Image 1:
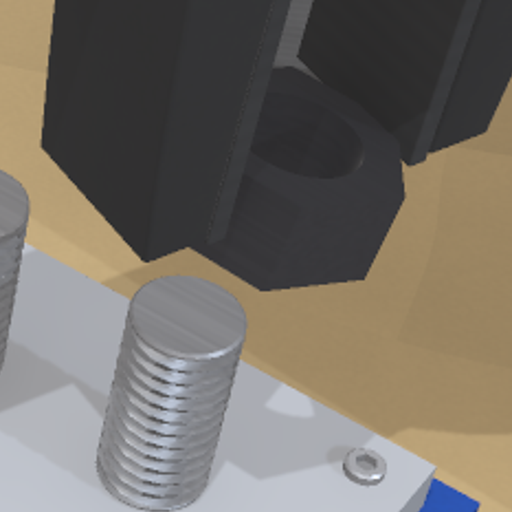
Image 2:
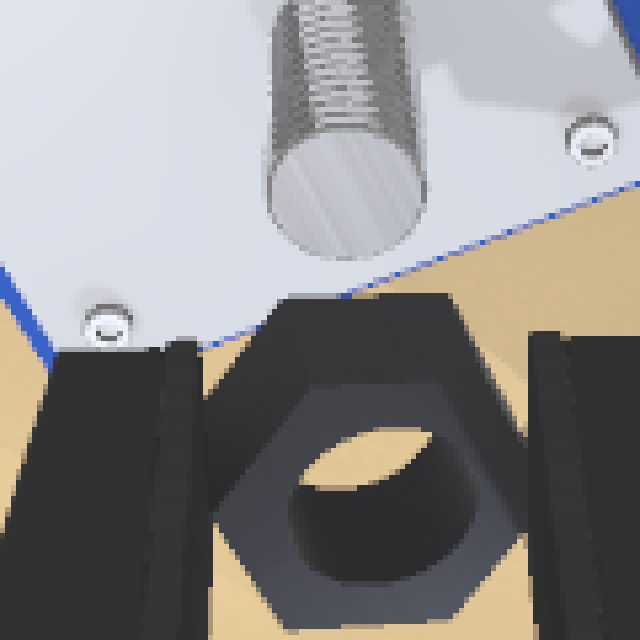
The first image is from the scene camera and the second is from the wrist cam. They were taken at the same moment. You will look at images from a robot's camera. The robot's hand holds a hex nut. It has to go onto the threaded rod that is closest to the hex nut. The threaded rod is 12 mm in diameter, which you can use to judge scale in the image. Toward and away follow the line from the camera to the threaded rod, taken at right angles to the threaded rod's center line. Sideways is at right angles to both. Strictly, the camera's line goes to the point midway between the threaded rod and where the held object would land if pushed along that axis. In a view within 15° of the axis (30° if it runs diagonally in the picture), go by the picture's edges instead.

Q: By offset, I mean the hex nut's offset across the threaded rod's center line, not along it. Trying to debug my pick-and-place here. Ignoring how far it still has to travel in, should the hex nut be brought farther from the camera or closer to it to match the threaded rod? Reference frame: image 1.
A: Farther

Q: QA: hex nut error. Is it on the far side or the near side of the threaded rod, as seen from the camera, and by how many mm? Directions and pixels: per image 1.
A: Near side, 4.1 mm

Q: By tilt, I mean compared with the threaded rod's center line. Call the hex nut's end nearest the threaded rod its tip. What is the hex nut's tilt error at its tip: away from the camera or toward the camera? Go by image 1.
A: The tip is off by 7.9° toward the camera.

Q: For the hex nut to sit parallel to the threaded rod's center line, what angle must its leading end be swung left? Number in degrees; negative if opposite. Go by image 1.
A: -8.2

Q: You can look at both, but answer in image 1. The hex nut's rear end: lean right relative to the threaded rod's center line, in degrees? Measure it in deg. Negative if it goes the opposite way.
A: 8.2

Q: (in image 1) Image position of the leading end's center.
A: (258, 219)

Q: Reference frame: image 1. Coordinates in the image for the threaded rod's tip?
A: (188, 314)

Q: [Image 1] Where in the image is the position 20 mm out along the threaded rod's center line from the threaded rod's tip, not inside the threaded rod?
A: (223, 168)

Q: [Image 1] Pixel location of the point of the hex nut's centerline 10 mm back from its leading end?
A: (296, 136)

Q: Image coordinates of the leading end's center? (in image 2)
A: (350, 413)

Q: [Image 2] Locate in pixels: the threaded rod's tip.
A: (346, 195)

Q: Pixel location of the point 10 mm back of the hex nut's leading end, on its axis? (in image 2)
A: (383, 506)

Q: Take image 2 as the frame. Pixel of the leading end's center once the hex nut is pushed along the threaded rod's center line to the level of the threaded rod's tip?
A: (348, 263)

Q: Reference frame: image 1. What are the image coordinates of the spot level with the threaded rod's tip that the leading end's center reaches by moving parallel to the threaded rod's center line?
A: (224, 353)
